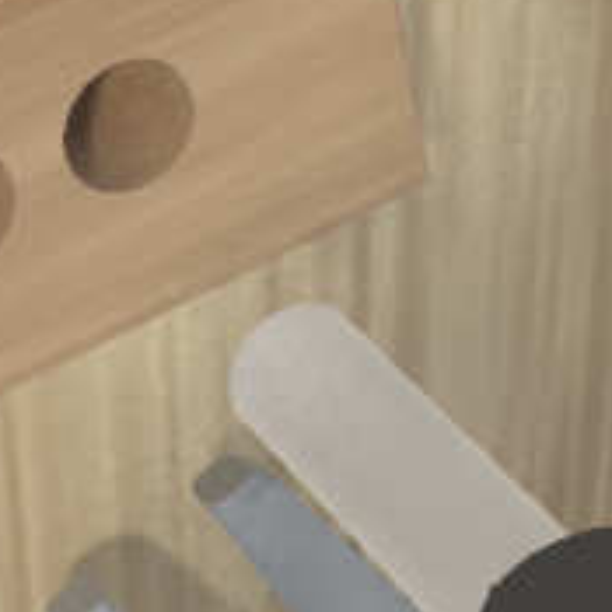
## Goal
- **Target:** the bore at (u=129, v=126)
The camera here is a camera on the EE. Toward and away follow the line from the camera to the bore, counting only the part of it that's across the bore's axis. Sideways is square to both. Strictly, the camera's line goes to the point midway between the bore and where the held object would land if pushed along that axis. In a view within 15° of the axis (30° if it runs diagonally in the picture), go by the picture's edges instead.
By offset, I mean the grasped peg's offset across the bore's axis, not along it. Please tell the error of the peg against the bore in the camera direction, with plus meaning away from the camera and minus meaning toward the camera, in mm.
+4.5 mm
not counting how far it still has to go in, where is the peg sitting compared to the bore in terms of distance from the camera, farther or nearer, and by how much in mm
farther, 4.5 mm
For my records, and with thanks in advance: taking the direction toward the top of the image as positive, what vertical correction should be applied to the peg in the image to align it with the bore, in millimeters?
+3.3 mm
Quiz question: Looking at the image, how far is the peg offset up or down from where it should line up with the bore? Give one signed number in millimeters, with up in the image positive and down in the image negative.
-3.3 mm
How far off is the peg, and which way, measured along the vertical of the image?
3.3 mm toward the bottom
